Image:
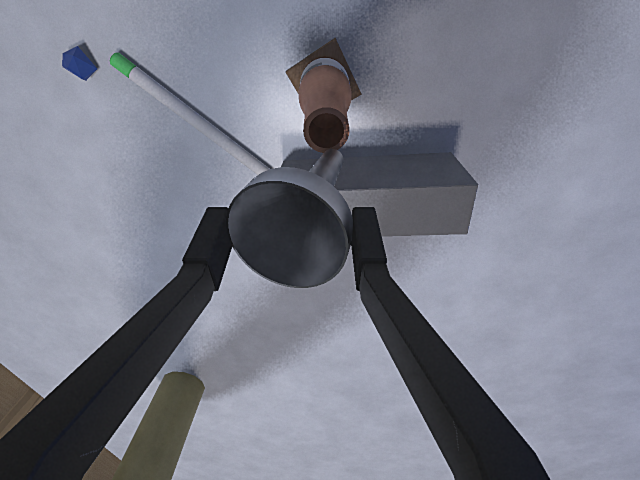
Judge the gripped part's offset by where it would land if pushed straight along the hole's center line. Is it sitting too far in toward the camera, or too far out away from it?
Too far out away from it
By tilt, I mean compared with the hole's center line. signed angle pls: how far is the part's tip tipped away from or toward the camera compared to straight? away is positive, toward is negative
+6°
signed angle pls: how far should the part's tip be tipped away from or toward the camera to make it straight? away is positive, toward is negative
-6°
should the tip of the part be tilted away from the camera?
no
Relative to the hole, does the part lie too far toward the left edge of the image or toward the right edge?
It lies too far toward the right edge.
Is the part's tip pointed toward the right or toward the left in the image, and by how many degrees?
Toward the right, 14°
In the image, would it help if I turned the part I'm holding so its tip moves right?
No
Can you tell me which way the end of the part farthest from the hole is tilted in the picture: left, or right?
Left
